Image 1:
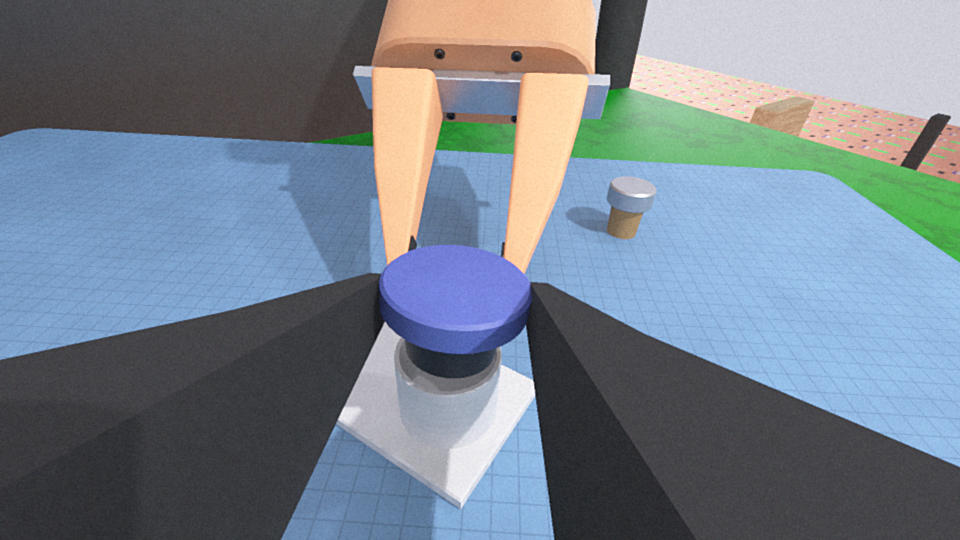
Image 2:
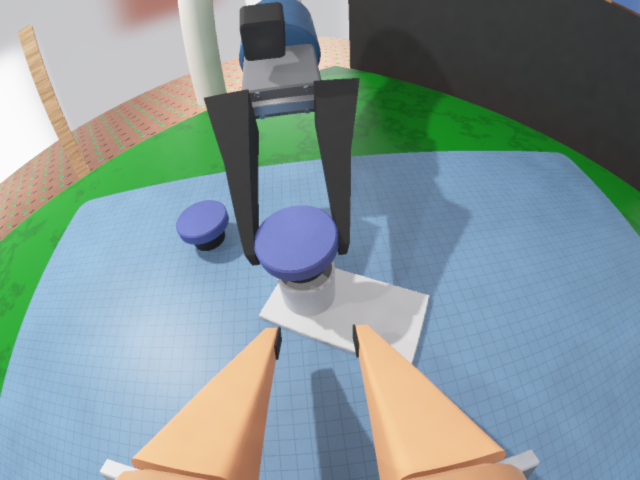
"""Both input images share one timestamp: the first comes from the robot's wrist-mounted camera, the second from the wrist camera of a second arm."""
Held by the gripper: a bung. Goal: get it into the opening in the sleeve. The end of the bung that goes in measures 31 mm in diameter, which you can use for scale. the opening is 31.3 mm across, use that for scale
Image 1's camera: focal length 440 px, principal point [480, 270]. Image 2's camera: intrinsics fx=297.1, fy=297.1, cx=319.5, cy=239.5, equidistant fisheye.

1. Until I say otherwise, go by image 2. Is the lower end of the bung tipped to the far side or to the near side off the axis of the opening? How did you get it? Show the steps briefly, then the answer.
Lower end at [302, 261]
20 mm back along its center line: [296, 240]
If it were straight, that would be at [298, 237]
The difference has a component of 2.4 px to the near side
At about 1.4 px/mm, that's 2.4 / 1.4 = 1.7 mm
Its upper end leans asin(1.7 / 20) = 5° that way, so its lower end points to the far side
Final answer: far side
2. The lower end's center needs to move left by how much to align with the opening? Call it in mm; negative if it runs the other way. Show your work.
Lower end at [302, 261], opening at [304, 267]
Gap along the axis ≈ 4.2 mm
Pushed straight in, it lands at [303, 266]
Its miss has a component of 1.6 px left
Scale that way ≈ 1.73 px/mm
Offset = 1.6 / 1.73 = 0.9 mm
Final answer: -0.9
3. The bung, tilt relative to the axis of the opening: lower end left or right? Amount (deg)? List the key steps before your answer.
Lower end at [302, 261]
20 mm back along its center line: [296, 240]
If it were straight, that would be at [298, 237]
The difference has a component of 2.8 px left
At about 1.93 px/mm, that's 2.8 / 1.93 = 1.5 mm
Its upper end leans asin(1.5 / 20) = 4° that way, so its lower end points right
Final answer: right, 4°
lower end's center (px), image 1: [450, 346]
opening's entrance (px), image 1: [448, 352]
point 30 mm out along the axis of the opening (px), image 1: [447, 277]
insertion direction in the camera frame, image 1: [-0.04, 0.81, 0.59]
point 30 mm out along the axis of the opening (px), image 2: [299, 231]
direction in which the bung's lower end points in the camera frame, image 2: [0.11, 0.60, 0.79]
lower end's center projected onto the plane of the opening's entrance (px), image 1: [450, 355]
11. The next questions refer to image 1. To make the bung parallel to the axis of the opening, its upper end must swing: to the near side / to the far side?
near side
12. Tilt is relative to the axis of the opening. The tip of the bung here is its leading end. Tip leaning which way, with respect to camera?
Toward the camera.
